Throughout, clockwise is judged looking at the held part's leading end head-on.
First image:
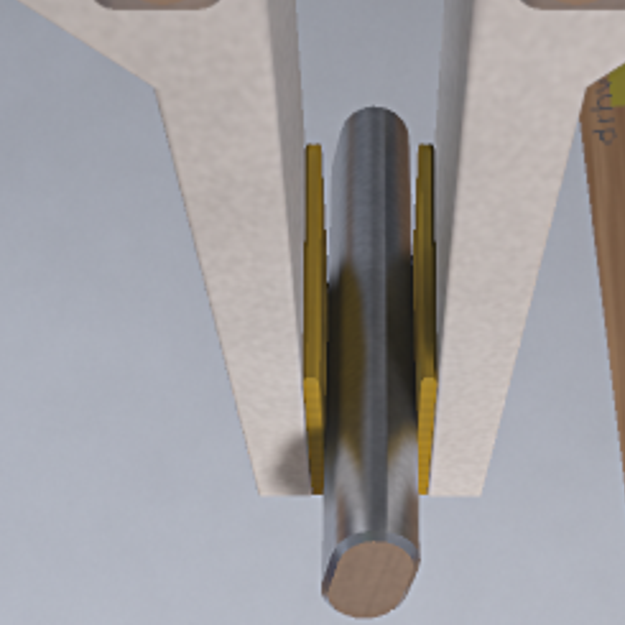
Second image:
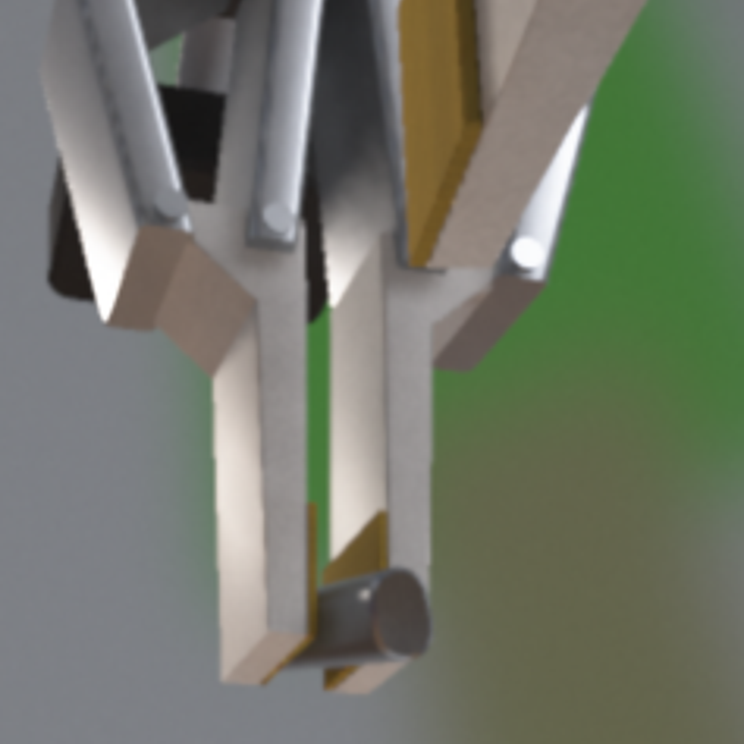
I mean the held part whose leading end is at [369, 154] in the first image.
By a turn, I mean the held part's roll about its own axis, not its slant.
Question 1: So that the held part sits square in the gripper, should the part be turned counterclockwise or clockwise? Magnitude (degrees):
Clockwise, 15.0°
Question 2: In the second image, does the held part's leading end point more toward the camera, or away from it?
Toward
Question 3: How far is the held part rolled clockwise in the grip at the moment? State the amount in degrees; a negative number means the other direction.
-15.0
